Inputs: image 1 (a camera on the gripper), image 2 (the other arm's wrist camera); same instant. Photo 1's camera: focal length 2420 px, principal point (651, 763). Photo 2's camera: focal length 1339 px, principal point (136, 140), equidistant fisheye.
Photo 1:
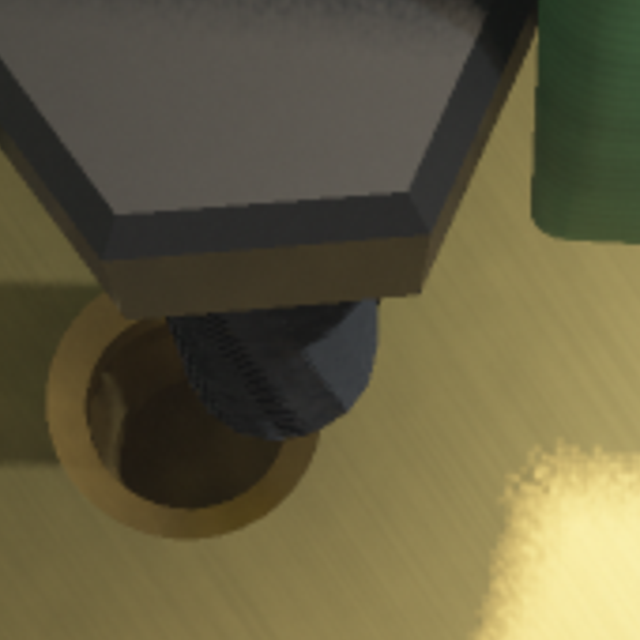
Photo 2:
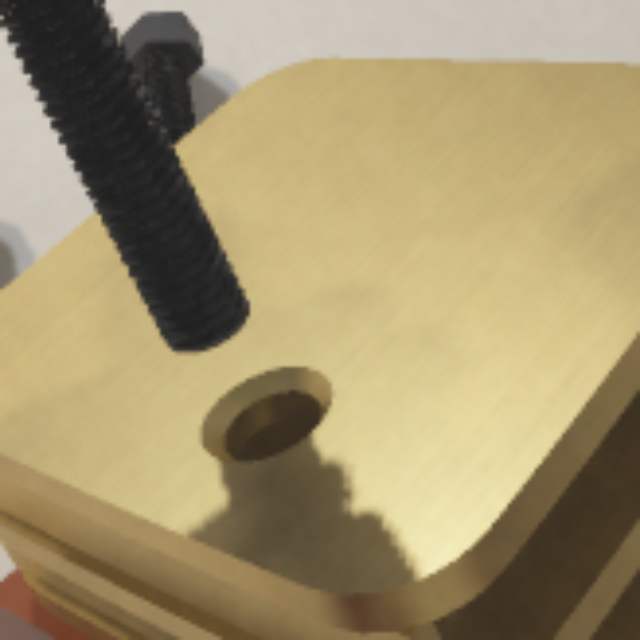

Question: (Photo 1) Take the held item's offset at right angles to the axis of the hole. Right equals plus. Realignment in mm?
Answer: -5.1 mm
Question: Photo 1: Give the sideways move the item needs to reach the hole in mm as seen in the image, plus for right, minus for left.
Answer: -5.1 mm
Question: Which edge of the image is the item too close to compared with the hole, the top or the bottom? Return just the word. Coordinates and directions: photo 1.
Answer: top
